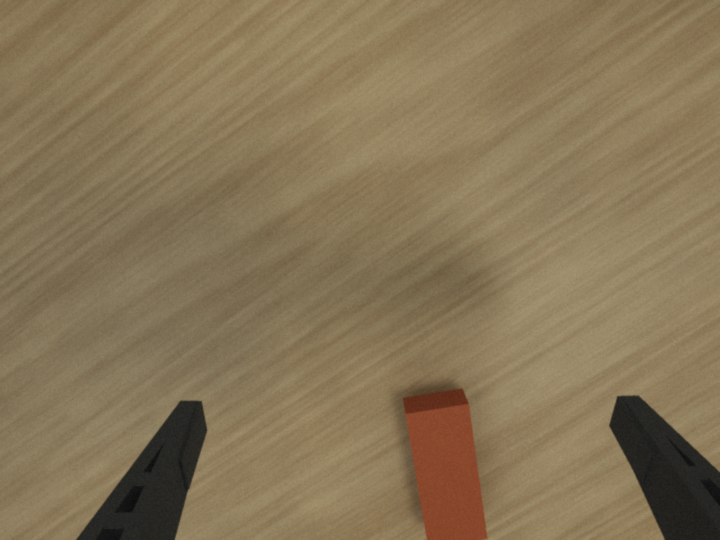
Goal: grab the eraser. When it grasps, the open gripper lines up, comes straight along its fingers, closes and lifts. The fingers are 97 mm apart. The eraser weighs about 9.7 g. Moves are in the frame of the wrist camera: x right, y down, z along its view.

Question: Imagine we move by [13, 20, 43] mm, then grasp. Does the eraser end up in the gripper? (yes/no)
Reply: no

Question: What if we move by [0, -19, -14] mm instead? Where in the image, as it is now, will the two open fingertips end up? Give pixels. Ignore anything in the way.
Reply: [187, 344] and [640, 339]

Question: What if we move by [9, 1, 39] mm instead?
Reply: [269, 384] and [586, 381]

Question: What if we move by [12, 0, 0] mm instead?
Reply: [256, 415] and [664, 410]

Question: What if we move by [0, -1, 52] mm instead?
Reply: [248, 372] and [542, 369]
